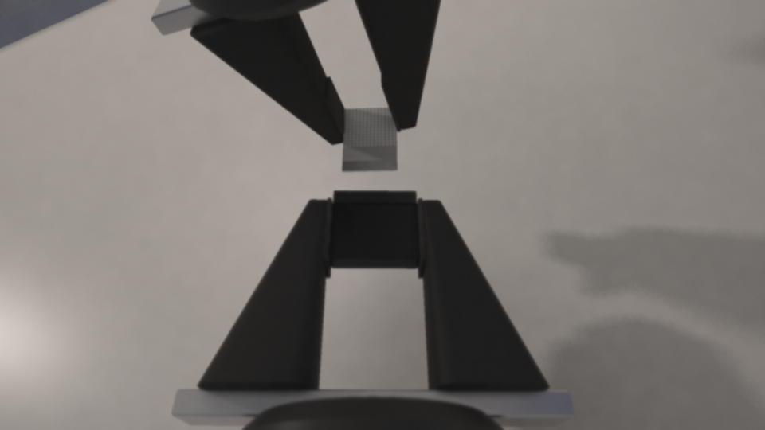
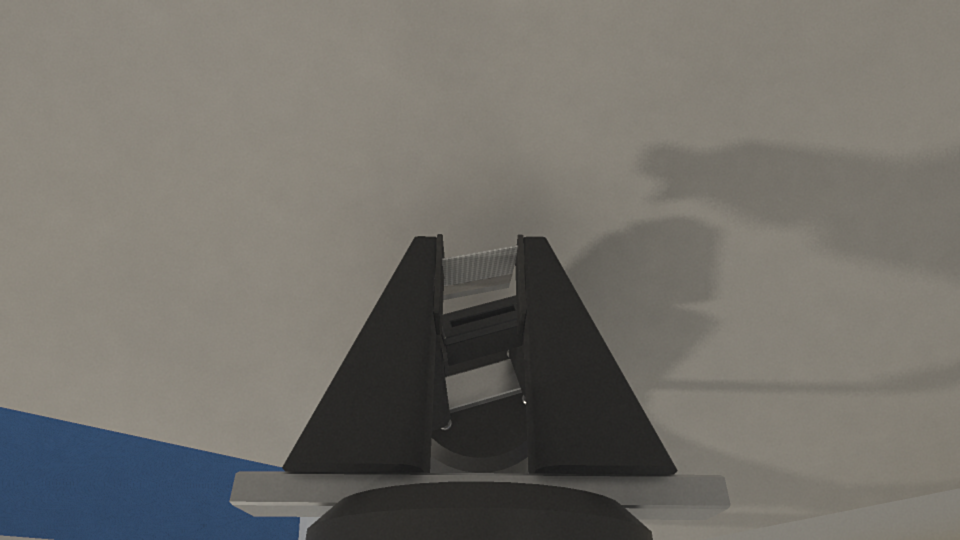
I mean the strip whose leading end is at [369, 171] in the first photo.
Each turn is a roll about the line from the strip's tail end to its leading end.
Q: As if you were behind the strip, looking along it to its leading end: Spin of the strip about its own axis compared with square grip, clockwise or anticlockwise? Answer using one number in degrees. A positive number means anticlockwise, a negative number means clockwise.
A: +13

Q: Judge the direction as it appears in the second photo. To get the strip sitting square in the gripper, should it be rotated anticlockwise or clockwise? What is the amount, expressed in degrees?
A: Clockwise, 13°
